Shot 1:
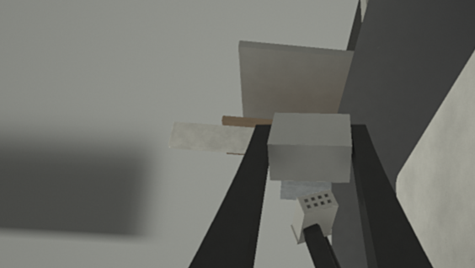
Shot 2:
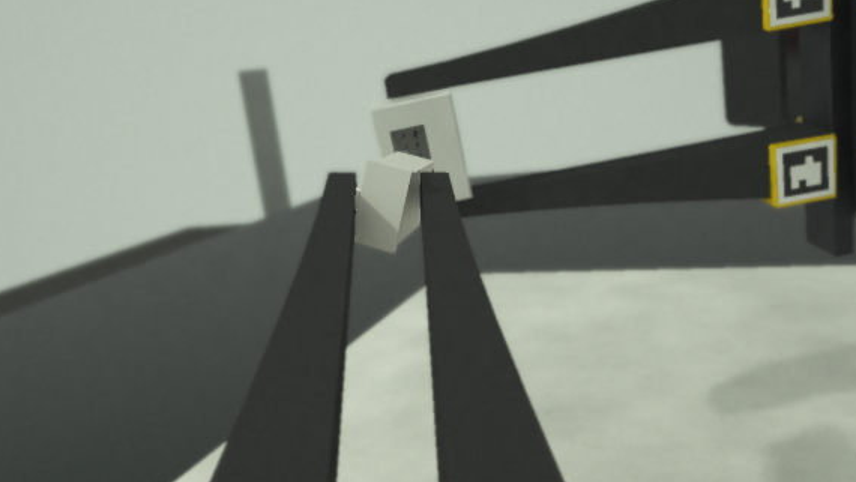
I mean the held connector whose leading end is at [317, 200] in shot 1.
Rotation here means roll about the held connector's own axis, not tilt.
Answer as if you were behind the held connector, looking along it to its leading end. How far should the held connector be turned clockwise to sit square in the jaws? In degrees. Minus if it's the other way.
-13
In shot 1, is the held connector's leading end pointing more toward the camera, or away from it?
Toward
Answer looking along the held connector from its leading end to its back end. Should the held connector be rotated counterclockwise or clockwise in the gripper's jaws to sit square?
Clockwise
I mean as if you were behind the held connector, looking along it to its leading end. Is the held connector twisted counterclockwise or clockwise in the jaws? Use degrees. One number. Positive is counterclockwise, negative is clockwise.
-13
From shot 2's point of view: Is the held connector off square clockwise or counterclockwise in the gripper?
Clockwise
